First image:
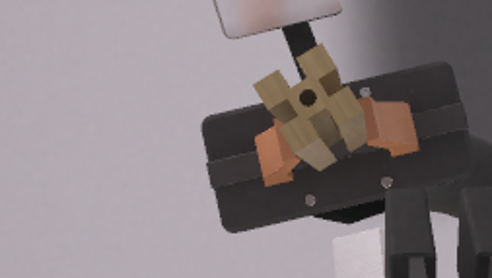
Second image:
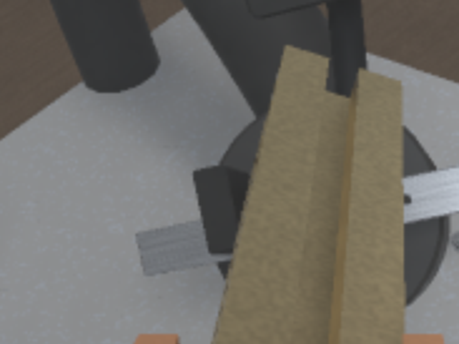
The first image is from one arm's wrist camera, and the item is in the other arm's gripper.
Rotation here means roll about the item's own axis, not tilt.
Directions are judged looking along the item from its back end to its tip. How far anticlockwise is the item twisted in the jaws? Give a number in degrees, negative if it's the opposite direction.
-18
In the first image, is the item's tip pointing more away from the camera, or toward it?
Toward
